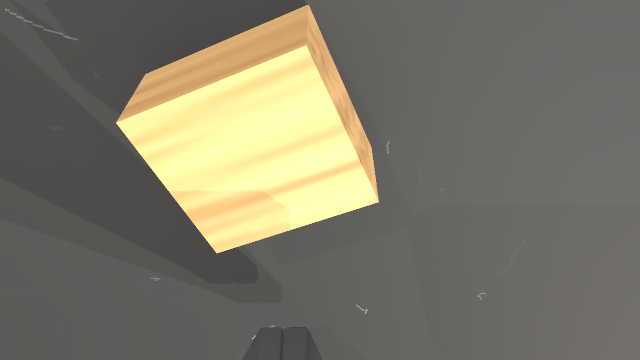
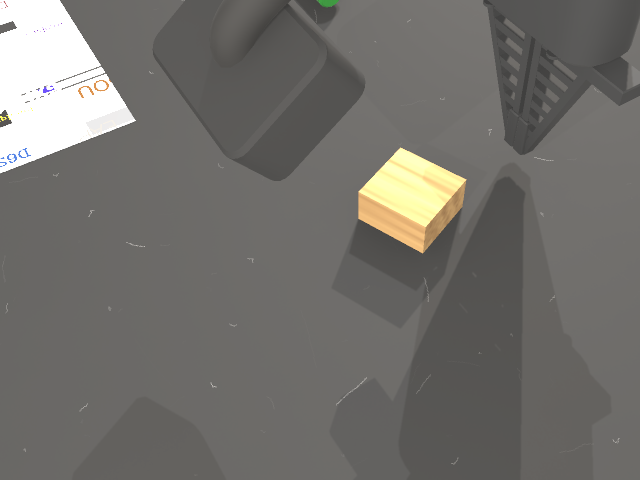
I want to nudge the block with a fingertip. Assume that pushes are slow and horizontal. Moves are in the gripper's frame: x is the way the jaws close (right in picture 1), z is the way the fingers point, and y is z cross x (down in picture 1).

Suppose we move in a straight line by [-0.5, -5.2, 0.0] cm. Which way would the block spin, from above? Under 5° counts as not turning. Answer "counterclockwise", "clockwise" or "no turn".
clockwise
